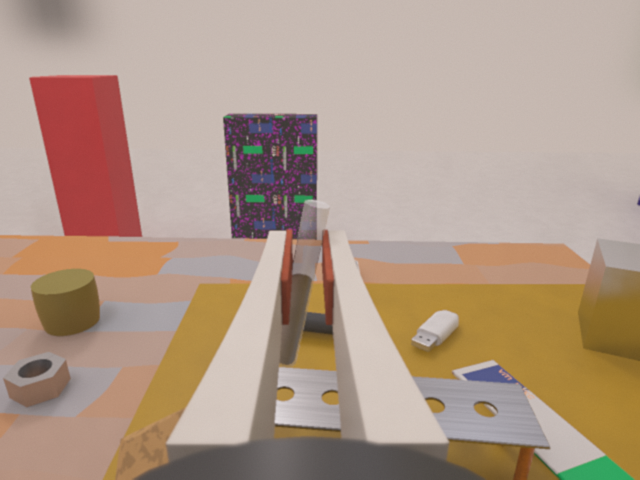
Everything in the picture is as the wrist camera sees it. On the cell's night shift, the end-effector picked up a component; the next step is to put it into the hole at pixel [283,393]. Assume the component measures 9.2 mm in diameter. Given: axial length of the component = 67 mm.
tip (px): x=284, y=361
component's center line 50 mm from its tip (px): x=308, y=248
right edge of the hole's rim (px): x=294, y=393
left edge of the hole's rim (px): x=272, y=394
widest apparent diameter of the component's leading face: 20 px
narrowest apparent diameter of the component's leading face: 12 px
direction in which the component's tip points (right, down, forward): [-0.19, 0.92, 0.34]
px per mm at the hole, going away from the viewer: 1.5
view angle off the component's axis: 55°
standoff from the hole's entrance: 23.3 mm
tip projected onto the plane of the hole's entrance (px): x=285, y=406
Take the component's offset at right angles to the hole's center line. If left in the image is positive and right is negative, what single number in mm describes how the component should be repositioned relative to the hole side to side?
+0.8 mm
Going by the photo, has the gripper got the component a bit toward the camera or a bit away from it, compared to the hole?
A bit toward the camera, 7.9 mm.
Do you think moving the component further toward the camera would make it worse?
Yes
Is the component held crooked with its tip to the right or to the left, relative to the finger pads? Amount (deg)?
left, 11°
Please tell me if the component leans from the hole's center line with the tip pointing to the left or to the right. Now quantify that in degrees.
left, 11°
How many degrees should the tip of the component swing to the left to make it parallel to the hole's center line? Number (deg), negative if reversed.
-11
